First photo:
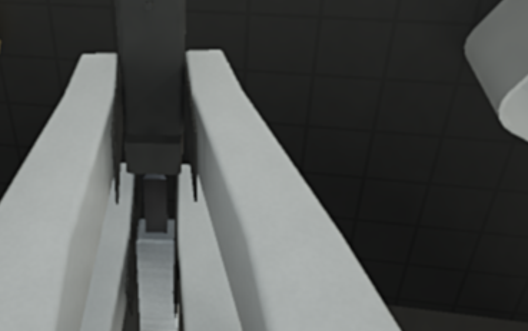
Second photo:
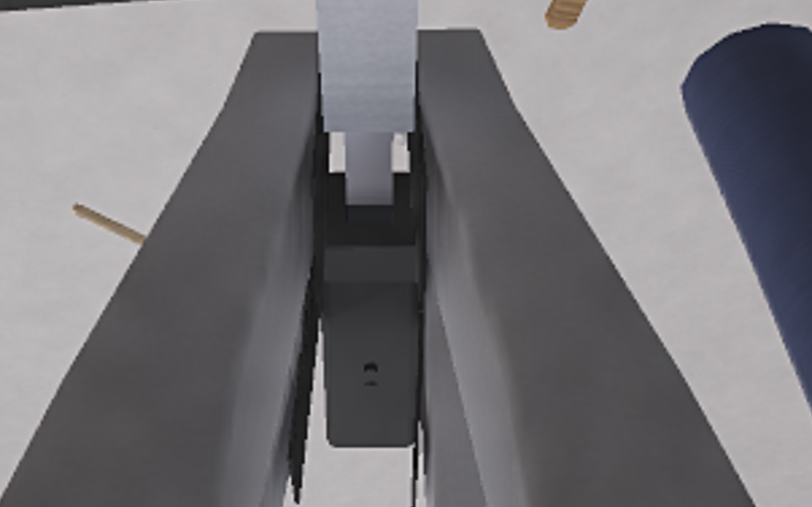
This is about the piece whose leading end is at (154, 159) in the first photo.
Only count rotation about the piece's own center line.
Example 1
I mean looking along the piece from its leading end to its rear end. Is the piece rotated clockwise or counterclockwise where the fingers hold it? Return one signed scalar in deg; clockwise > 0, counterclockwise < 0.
-4.8
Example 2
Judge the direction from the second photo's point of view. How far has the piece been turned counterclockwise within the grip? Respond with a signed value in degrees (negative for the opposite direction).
4.8
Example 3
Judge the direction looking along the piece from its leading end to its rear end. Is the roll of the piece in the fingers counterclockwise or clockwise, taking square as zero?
Counterclockwise
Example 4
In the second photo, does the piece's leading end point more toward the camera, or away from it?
Toward
